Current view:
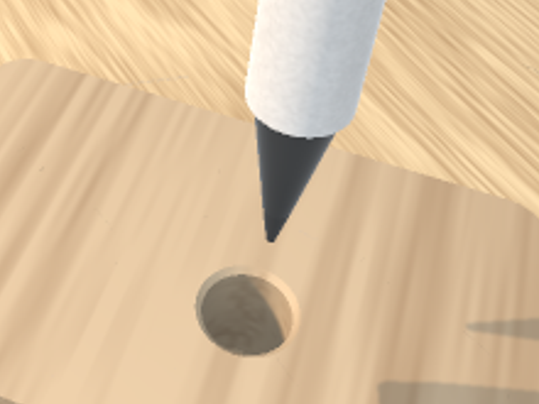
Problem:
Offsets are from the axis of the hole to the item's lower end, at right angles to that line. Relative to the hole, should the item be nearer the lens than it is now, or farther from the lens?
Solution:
Farther

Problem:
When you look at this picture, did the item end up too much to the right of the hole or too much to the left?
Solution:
right

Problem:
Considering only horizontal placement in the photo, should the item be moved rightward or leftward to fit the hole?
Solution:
It should be moved leftward.
